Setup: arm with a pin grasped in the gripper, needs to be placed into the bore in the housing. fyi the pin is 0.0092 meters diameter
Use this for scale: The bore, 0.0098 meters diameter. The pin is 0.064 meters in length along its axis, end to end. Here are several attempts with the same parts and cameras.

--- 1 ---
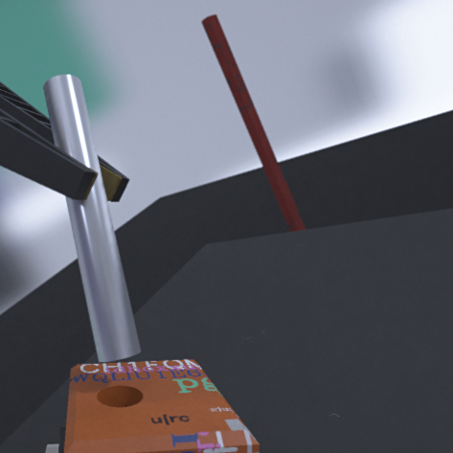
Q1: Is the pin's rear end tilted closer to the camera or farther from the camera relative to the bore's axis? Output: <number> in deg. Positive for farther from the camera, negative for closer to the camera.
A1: 13

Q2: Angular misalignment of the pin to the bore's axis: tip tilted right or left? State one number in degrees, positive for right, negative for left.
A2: 12

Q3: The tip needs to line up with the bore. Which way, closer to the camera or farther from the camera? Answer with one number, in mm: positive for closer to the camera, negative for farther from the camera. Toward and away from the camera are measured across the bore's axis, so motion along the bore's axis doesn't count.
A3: 1.4
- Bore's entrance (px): (119, 395)
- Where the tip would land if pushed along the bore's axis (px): (120, 392)
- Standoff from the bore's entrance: 7.9 mm

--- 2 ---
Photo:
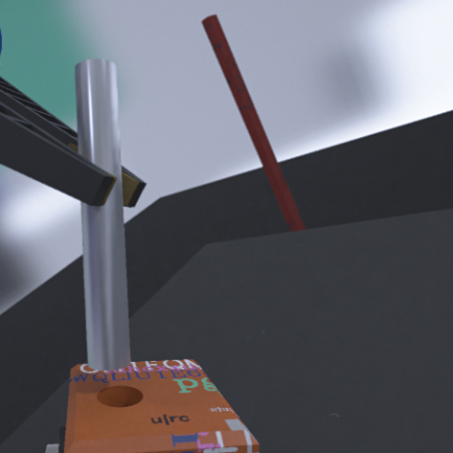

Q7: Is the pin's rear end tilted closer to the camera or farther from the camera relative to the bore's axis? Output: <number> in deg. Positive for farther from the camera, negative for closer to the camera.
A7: 3

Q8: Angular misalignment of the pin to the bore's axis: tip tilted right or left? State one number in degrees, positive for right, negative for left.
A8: 2

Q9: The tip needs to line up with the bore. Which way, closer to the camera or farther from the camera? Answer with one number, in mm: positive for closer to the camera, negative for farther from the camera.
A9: 2.6
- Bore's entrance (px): (119, 395)
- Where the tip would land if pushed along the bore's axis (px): (109, 390)
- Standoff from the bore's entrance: 6.0 mm

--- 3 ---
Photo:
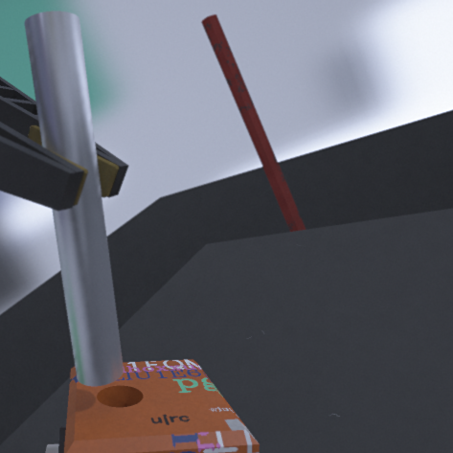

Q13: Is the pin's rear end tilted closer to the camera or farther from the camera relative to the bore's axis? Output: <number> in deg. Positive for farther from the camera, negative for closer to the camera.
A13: -7

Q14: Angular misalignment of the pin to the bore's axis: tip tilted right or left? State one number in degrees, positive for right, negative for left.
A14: 7

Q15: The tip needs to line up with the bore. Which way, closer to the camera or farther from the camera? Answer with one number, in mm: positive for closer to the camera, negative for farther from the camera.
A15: -5.1
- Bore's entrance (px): (119, 395)
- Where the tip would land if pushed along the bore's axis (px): (100, 408)
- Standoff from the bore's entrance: 7.1 mm

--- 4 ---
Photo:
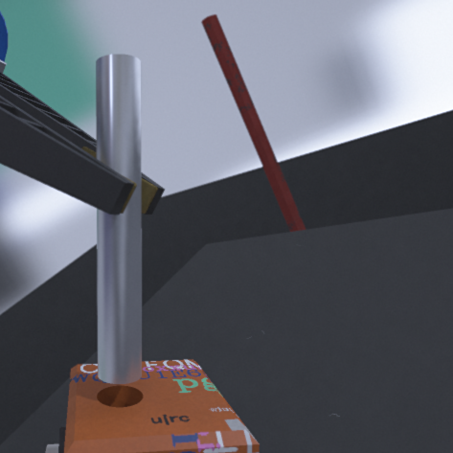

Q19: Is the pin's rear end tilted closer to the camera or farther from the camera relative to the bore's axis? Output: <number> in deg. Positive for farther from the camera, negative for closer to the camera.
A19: 0

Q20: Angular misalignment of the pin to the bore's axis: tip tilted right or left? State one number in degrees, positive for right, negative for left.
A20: 0

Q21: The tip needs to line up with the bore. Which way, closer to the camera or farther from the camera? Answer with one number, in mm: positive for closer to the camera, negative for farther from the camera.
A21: 0.0
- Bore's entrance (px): (119, 395)
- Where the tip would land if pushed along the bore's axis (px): (119, 395)
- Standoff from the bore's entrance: 4.5 mm

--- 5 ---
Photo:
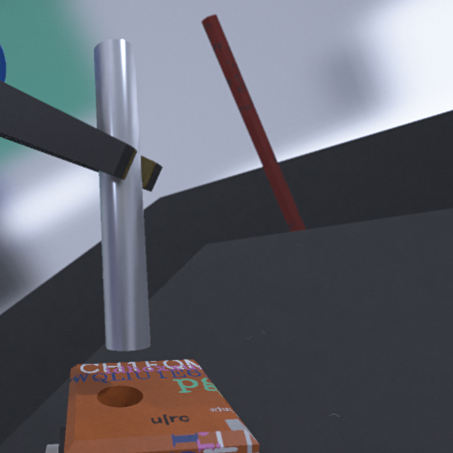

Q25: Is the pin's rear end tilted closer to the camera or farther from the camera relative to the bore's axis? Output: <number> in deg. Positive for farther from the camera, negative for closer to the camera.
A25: 8

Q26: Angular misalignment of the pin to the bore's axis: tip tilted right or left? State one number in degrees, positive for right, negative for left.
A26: 2

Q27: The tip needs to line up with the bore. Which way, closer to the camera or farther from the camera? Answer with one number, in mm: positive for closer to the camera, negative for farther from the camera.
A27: -0.9
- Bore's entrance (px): (119, 395)
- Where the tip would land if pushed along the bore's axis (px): (128, 397)
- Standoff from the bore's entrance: 10.9 mm
